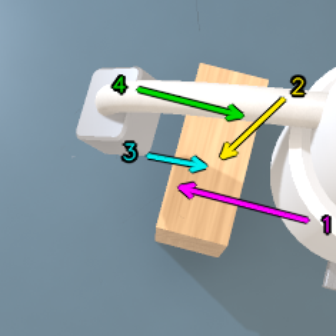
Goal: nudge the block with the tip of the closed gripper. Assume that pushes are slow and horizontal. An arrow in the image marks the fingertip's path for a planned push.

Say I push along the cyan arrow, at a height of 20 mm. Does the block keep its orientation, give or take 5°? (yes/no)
yes
